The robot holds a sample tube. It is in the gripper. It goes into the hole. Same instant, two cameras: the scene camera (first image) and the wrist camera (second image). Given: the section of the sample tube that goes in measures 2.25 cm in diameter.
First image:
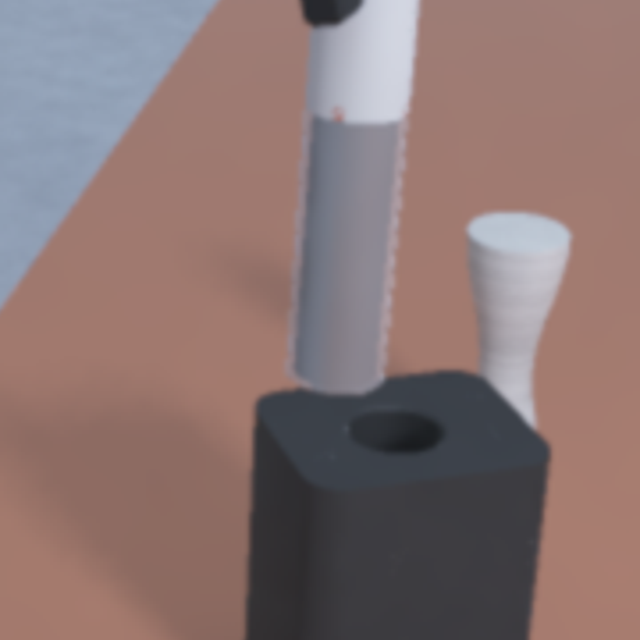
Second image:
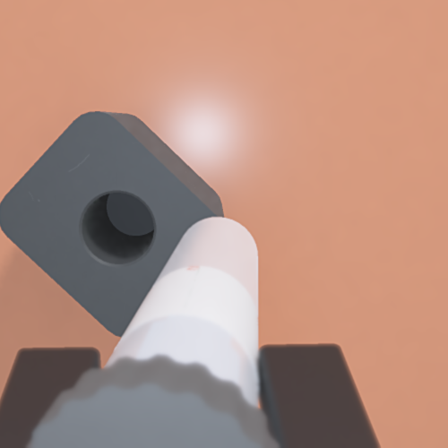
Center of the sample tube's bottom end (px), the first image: [334, 377]
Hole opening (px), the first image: [395, 429]
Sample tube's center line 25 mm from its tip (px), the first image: [342, 276]
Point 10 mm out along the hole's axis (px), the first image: [398, 393]
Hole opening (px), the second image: [117, 229]
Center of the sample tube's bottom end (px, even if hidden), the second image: [217, 255]
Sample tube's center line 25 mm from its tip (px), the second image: [212, 276]
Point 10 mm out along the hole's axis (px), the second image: [113, 234]
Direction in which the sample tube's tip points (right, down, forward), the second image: [0.12, -0.16, 0.98]
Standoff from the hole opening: 27.5 mm
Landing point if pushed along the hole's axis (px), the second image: [216, 239]
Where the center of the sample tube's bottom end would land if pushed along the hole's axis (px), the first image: [328, 481]
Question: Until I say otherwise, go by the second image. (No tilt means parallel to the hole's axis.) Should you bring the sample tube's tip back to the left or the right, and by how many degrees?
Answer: The left, 4°
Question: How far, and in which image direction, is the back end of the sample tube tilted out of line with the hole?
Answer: 4° to the left
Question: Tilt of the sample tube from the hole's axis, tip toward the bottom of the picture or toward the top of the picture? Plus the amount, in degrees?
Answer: 1° up
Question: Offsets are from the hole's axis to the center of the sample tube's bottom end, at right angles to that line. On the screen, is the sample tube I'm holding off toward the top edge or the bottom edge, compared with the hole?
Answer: bottom
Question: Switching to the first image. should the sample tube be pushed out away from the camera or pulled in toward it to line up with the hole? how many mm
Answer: pushed out away from the camera, 28.2 mm
